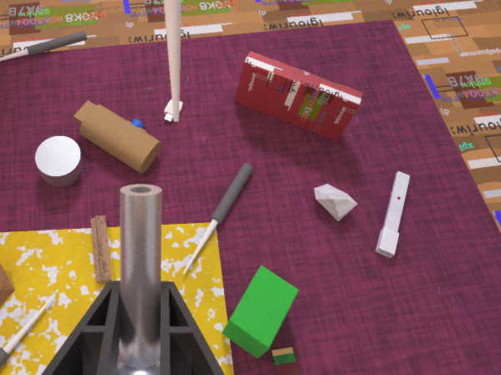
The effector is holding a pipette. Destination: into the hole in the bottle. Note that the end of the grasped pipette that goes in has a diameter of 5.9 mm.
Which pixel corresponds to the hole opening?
(140, 189)
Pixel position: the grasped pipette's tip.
(176, 120)
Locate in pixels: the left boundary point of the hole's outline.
(130, 189)
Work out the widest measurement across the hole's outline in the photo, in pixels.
22 px
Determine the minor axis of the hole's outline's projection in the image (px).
6 px
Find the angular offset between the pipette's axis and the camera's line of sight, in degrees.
65°
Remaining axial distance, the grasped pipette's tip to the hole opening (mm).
30.2 mm
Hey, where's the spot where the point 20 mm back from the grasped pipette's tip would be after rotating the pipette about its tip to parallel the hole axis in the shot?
(177, 27)
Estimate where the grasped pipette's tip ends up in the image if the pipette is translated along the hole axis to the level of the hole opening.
(175, 255)
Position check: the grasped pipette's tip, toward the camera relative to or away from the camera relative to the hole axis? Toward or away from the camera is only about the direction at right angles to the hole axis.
toward
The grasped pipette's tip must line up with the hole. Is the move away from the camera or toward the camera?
away
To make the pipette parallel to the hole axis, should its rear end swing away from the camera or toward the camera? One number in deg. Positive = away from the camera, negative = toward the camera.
16
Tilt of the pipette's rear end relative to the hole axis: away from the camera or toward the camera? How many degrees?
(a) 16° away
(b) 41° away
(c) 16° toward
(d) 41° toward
c
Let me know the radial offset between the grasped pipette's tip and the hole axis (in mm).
52.2 mm
